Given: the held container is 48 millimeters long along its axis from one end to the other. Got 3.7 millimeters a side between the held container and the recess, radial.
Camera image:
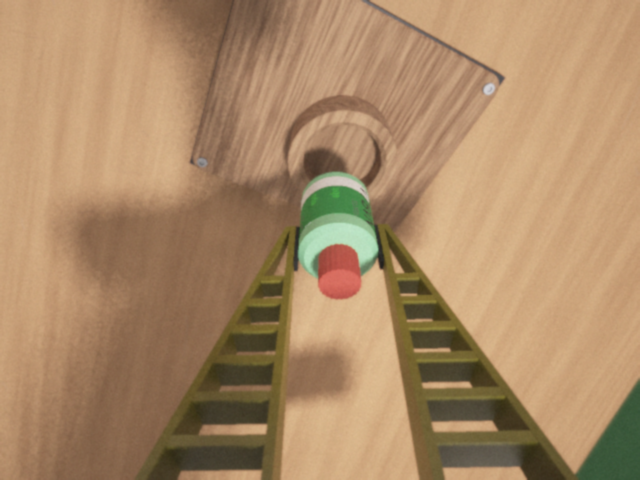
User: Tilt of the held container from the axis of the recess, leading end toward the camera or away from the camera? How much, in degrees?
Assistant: 0.6° toward
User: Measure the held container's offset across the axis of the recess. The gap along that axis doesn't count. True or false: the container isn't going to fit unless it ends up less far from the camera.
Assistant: True
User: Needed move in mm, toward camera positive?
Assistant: 4.8 mm
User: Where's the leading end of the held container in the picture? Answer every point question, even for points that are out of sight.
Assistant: (335, 198)
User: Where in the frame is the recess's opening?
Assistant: (342, 164)
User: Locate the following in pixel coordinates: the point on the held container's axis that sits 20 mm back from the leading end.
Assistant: (336, 229)
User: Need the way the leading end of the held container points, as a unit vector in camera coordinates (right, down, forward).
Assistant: [0.00, -0.63, 0.77]
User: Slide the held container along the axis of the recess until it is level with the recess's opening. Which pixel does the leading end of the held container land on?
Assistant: (333, 175)
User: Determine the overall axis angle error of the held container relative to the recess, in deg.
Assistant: 0.6
